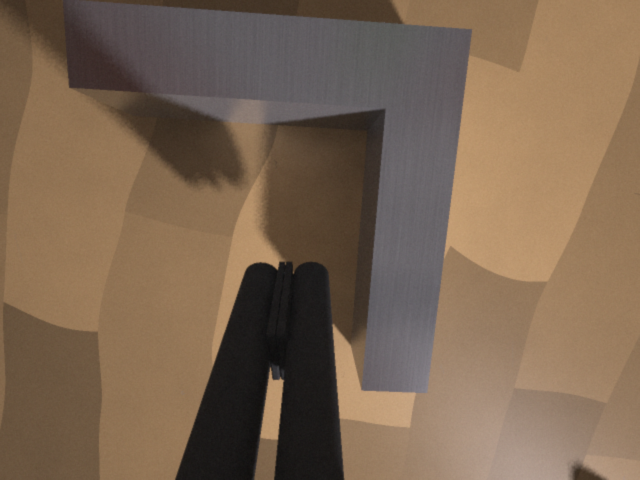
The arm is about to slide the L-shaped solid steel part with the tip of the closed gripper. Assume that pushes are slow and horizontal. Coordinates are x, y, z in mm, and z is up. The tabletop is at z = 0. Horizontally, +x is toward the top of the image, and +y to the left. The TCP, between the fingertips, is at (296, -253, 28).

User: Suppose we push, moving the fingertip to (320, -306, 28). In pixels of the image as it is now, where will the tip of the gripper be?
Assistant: (436, 216)

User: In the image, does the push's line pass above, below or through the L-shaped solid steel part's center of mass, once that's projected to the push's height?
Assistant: Below it

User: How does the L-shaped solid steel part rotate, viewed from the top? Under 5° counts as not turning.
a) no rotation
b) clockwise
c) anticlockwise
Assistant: c

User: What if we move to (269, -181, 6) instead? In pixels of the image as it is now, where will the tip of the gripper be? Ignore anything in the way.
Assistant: (129, 327)

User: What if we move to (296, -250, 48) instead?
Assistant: (268, 302)

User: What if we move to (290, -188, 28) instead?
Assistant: (104, 298)

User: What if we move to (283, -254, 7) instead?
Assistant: (293, 297)
